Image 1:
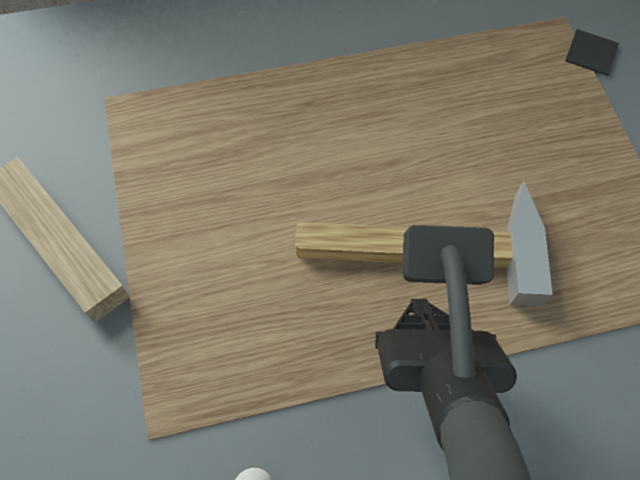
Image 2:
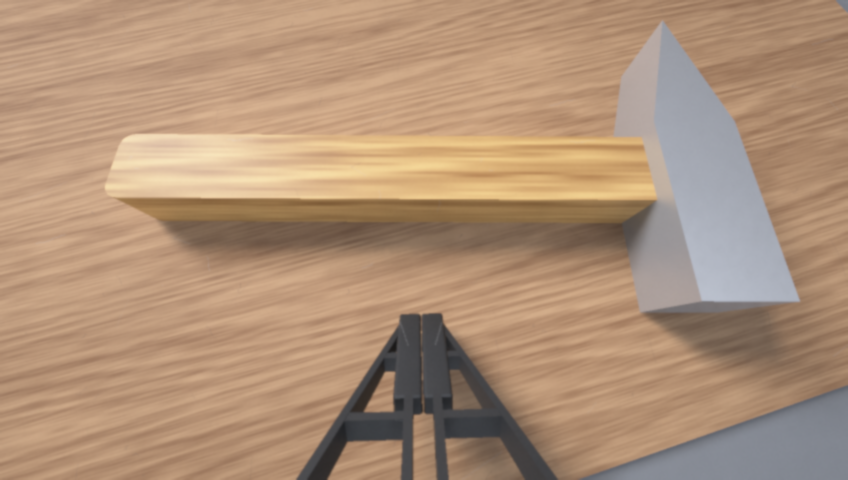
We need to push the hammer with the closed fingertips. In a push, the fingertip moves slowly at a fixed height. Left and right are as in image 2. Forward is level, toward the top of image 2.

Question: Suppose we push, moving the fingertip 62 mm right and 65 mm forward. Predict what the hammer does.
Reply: It slides, and turns clockwise by about 25° (seen from above).

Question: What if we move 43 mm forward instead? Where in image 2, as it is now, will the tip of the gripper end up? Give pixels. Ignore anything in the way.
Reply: [421, 214]

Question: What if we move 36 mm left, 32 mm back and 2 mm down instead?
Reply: [315, 416]
